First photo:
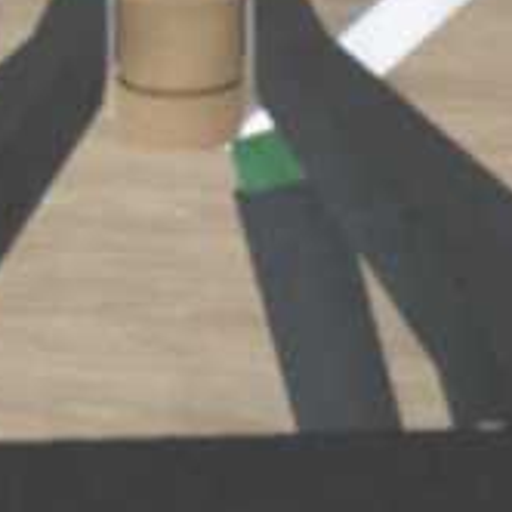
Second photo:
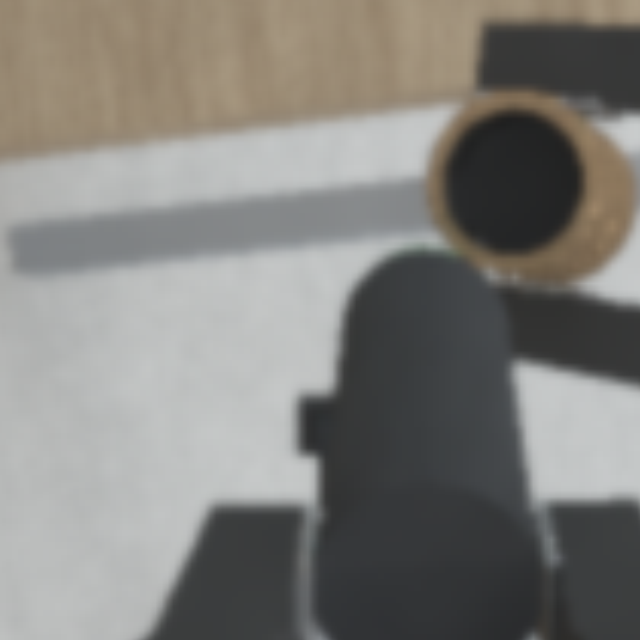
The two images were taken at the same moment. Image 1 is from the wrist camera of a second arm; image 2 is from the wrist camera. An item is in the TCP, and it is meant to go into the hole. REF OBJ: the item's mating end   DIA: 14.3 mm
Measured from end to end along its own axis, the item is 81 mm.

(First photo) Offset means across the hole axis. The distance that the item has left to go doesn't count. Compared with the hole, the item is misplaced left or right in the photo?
Right

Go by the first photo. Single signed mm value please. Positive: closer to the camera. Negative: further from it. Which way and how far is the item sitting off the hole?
-7.6

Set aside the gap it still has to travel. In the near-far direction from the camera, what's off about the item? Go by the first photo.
It's too far from the camera.

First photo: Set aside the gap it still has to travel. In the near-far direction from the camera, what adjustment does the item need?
Move it nearer the camera.

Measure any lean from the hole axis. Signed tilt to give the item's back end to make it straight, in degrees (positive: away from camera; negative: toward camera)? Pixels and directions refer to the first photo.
+15.9°

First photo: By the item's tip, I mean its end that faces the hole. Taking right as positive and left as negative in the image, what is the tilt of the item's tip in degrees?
-15.5°

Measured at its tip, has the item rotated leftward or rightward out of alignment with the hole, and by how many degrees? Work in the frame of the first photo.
Leftward, 15.5°

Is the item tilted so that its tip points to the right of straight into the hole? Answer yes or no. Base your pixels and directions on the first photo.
no
